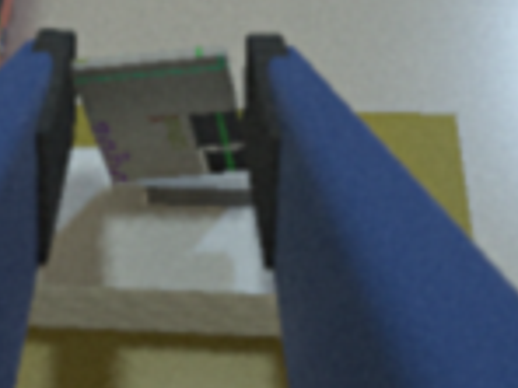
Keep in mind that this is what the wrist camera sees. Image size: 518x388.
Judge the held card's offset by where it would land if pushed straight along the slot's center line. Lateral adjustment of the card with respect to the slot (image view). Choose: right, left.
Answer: Right

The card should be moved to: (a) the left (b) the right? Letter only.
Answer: b

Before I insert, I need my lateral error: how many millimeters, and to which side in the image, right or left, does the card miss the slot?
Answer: 6.1 mm, left

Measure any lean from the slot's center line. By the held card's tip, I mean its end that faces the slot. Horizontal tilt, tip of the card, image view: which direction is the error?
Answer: Right

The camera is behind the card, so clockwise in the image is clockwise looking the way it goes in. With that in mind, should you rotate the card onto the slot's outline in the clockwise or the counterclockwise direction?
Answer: Rotate it in the clockwise direction.

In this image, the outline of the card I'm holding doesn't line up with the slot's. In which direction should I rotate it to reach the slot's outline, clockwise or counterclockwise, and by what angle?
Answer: Clockwise, 4°.

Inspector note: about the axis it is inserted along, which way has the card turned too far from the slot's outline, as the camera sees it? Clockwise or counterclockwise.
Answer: counterclockwise

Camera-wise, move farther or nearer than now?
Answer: Nearer

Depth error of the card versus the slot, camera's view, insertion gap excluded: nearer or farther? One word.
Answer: farther
